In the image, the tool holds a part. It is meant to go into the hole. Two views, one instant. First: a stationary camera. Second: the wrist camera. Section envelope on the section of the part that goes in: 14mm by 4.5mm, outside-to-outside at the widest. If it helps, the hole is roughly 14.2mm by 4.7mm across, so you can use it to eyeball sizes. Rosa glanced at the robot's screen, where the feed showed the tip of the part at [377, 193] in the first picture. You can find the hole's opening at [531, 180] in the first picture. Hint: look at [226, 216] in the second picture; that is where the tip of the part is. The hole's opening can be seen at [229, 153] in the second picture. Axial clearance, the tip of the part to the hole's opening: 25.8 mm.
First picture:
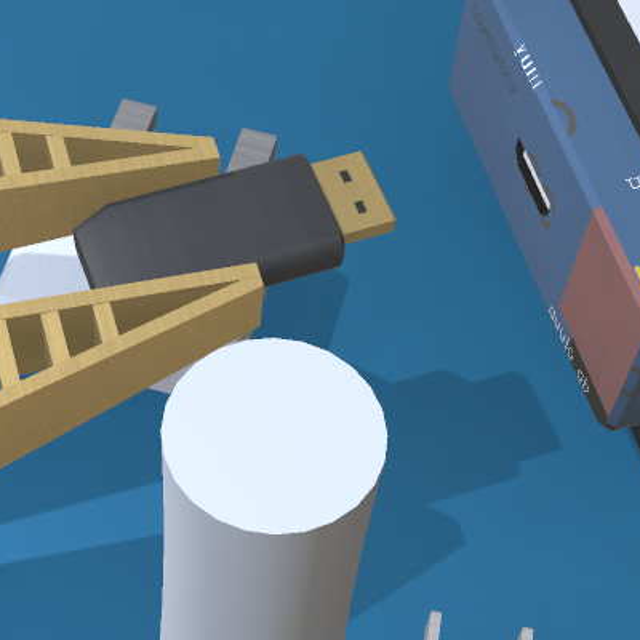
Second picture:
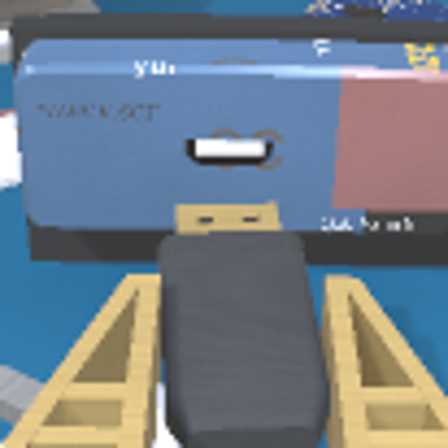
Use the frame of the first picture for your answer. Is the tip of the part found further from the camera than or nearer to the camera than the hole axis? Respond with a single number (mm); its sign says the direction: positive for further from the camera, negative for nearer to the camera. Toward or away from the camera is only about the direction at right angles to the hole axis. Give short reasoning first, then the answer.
The first picture: tip at [377, 193], hole at [531, 180]
The second picture: tip at [226, 216], hole at [229, 153]
Let g be the gap along the axis, d the offset away from the first picture's camera, and s the offset downward in the first picture
s ≈ -2.6 mm
In the first picture it looks 23.0 mm out along the axis: 0.93 g + 0.36 d = 23.0
In the second picture it looks -0.3 mm across the axis (right is positive): -0.59 d + 0.81 s = -0.3
Solving: g = 25.9 mm, d = -3.1 mm
Answer: -3.1

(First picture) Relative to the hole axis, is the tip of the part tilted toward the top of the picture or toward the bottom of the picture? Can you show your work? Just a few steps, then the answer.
Tip at [377, 193]
30 mm back along its center line: [191, 244]
If it were straight, that would be at [187, 231]
The difference has a component of 13.1 px toward the bottom of the picture
At about 6.72 px/mm, that's 13.1 / 6.72 = 1.9 mm
Its rear end leans asin(1.9 / 30) = 4° that way, so its tip points toward the top of the picture
Answer: up

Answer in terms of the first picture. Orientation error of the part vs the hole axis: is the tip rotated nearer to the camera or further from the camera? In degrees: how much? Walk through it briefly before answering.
Tip at [377, 193]
30 mm back along its center line: [191, 244]
If it were straight, that would be at [187, 231]
The difference has a component of 1.0 px nearer to the camera
At about 1.06 px/mm, that's 1.0 / 1.06 = 0.9 mm
Its rear end leans asin(0.9 / 30) = 2° that way, so its tip points further from the camera
Answer: further, 2°

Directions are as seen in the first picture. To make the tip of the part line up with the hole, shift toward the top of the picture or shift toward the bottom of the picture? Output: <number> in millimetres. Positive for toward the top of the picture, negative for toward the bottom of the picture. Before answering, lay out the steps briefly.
Tip at [377, 193], hole at [531, 180]
Gap along the axis ≈ 25.8 mm
Pushed straight in, it lands at [535, 162]
Its miss has a component of 16.6 px toward the top of the picture
Scale that way ≈ 6.43 px/mm
Offset = 16.6 / 6.43 = 2.6 mm
Answer: -2.6
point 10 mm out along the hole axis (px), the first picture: [471, 192]
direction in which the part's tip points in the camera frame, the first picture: [0.94, -0.27, 0.19]
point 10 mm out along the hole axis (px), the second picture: [228, 184]
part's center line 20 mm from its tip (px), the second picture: [235, 302]
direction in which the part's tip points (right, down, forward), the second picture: [-0.06, -0.61, 0.79]
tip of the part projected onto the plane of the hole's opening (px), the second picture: [227, 131]
